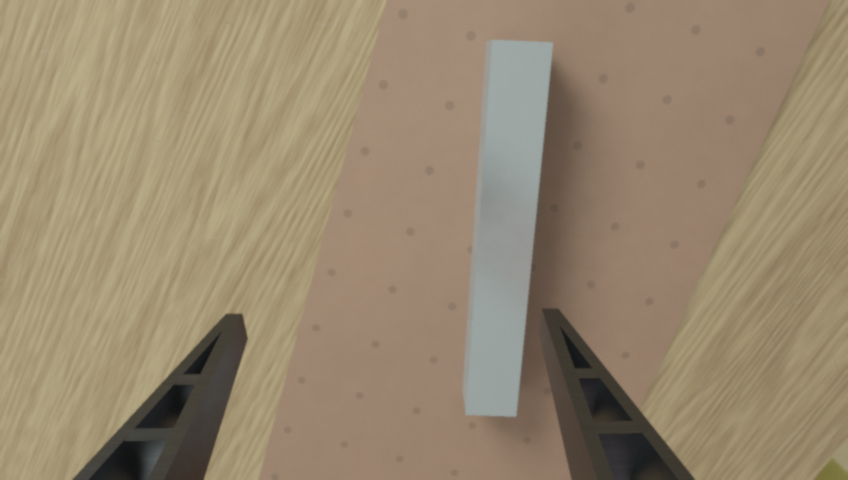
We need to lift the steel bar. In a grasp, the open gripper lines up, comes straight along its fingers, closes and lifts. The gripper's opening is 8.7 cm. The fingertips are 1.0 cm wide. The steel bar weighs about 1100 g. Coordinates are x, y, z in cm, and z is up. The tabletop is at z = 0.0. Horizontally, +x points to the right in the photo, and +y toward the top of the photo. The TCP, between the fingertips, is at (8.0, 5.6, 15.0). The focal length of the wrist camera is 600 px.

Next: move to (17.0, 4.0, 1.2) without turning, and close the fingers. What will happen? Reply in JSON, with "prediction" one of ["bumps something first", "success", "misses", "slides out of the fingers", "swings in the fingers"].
{"prediction": "bumps something first"}

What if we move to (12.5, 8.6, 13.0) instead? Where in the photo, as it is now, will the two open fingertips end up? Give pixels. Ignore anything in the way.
(398, 209) and (676, 204)

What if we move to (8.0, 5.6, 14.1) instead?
(254, 312) and (534, 308)

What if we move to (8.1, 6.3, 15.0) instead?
(245, 304) and (543, 299)
